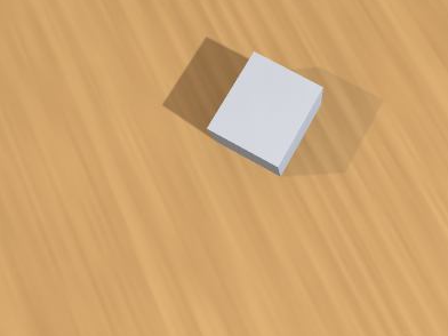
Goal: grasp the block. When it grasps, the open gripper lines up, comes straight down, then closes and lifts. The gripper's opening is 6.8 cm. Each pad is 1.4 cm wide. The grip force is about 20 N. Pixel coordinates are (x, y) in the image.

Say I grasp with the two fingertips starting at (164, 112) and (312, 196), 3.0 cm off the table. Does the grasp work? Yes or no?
No
